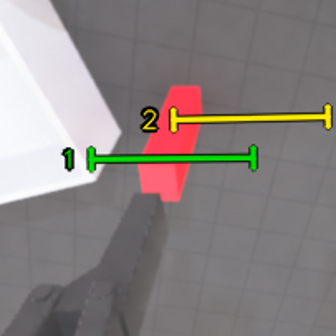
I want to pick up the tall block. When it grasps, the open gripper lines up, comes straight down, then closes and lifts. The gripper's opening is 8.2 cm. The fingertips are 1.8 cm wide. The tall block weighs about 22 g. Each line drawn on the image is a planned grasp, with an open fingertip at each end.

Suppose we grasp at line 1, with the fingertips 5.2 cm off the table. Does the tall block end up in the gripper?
Yes.
